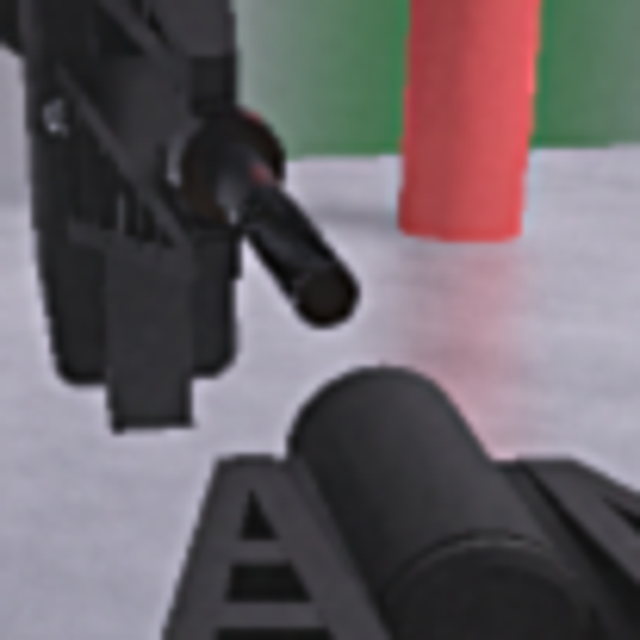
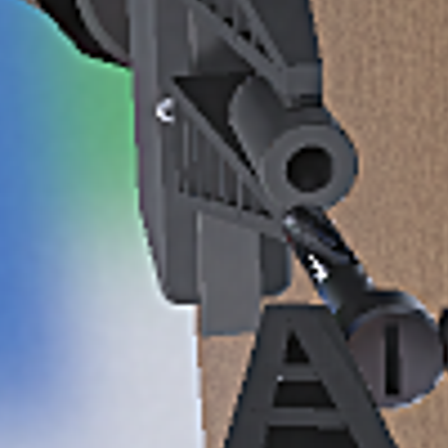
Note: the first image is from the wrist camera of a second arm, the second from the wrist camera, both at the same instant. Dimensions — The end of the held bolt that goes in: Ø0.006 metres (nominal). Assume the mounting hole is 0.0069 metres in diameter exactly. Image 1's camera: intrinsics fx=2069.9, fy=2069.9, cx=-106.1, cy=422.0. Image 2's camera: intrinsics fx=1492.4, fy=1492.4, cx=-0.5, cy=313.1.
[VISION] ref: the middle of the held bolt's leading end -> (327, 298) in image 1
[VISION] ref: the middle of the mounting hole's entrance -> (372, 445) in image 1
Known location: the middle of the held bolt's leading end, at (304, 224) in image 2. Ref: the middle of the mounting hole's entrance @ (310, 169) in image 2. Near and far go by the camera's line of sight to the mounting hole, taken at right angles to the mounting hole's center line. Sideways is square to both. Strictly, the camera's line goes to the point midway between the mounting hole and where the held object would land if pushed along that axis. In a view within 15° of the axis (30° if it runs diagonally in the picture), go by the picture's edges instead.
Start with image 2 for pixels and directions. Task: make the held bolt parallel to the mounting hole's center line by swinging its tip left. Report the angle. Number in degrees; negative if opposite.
-1.3
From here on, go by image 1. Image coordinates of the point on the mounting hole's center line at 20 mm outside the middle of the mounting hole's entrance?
(319, 351)
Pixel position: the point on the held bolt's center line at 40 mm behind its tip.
(230, 168)
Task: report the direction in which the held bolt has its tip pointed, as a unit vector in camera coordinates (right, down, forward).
[0.06, 0.39, -0.92]
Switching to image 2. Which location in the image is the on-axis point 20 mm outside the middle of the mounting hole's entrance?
(340, 217)
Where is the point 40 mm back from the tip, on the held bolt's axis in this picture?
(380, 342)
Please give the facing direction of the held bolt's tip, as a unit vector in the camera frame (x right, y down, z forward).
[0.00, -0.36, 0.93]
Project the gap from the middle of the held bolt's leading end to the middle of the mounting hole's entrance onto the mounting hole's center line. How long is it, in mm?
20 mm
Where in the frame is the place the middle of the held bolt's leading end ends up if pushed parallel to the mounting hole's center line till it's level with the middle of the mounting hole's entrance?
(277, 174)
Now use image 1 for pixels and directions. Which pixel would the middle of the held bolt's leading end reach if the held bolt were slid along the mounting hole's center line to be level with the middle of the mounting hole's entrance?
(384, 390)
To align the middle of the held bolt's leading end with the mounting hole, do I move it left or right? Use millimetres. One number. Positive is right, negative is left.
-3
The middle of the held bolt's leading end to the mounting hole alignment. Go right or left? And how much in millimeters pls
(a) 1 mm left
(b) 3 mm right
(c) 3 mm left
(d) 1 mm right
c
